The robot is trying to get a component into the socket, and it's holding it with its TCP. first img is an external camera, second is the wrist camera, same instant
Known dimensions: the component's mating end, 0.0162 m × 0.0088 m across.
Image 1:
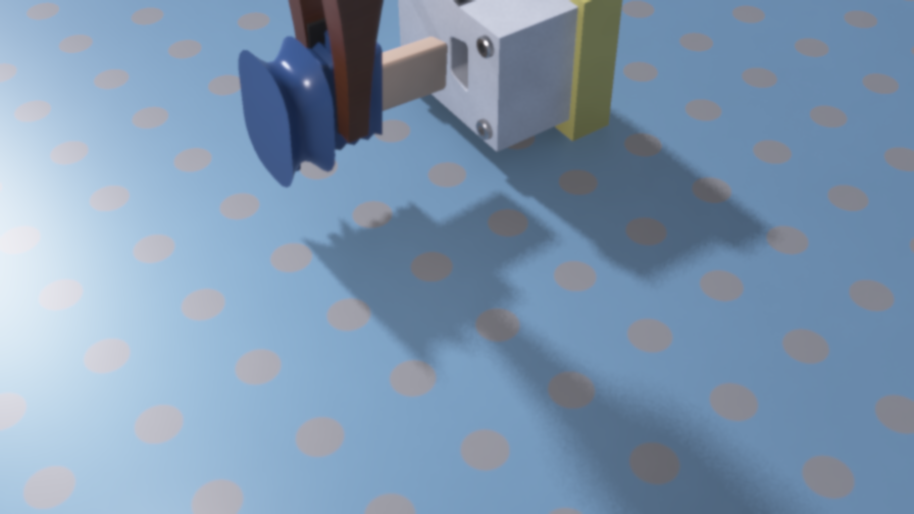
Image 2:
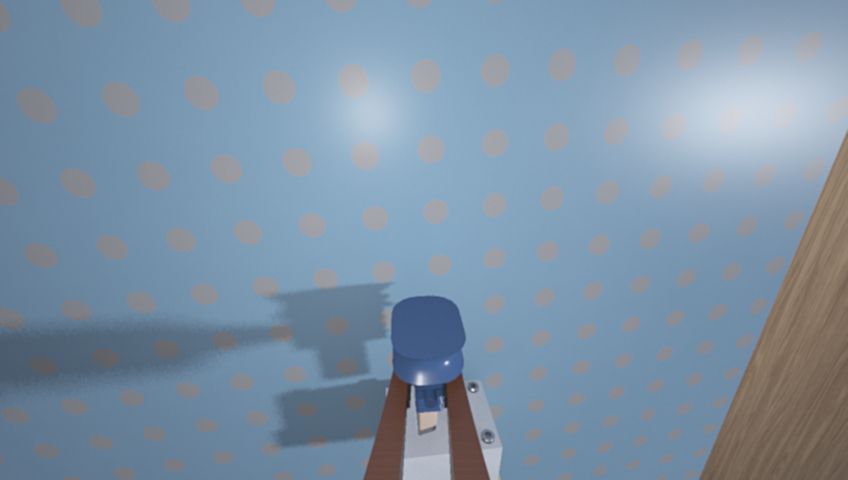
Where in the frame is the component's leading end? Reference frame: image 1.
(439, 60)
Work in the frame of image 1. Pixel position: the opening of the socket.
(458, 61)
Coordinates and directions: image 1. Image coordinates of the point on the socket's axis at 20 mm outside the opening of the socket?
(402, 83)
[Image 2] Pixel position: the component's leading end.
(426, 414)
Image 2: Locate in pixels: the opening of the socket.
(425, 418)
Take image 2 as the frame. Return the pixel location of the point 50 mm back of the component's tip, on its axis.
(426, 336)
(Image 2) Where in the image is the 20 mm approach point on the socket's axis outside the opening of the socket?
(425, 389)
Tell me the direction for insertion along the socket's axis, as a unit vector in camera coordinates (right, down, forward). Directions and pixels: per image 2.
[-0.01, 0.92, 0.40]
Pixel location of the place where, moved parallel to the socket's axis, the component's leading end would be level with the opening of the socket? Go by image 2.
(426, 424)
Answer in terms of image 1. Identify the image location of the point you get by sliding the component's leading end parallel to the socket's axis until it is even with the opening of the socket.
(458, 52)
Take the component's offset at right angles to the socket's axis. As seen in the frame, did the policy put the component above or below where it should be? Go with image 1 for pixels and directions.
Above
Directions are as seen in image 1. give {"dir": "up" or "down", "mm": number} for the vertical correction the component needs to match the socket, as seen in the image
{"dir": "down", "mm": 2.6}
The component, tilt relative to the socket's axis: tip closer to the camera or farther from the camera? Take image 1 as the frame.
farther
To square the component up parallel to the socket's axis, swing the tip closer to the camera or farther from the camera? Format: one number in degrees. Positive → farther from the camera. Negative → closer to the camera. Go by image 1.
-2
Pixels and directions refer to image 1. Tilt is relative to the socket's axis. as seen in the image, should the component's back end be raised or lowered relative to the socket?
it should be lowered.
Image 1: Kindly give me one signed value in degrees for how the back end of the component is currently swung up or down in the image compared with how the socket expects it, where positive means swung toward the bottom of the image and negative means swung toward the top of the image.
-2°
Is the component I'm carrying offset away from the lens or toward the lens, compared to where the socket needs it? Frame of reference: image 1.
It's offset toward the lens.
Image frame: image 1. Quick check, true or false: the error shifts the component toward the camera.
True
